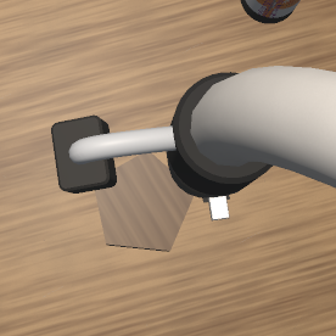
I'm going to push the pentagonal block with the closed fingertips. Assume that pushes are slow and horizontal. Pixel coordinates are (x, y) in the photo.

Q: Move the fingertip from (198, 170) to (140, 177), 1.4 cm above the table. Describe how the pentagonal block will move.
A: It slides, and turns counterclockwise by about 25° (seen from above).
